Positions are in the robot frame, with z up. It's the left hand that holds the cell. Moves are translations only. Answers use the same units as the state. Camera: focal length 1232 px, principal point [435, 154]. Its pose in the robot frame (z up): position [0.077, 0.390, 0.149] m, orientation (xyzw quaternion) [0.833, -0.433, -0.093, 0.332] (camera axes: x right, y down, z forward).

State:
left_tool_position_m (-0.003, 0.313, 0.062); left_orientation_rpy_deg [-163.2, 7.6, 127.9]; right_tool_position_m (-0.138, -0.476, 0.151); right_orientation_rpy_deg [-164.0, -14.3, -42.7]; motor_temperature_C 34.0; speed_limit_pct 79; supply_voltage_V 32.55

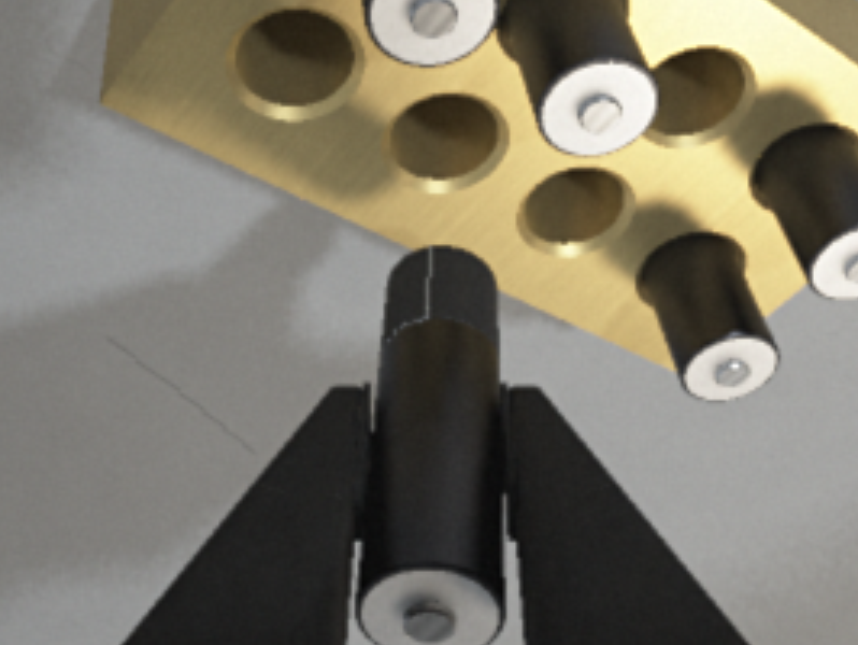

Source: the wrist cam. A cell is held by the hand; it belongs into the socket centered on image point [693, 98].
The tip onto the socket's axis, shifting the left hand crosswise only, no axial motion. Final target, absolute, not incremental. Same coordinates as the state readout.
(0.031, 0.294, 0.062)
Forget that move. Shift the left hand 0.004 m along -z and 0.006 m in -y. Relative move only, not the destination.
(0.000, -0.006, -0.004)
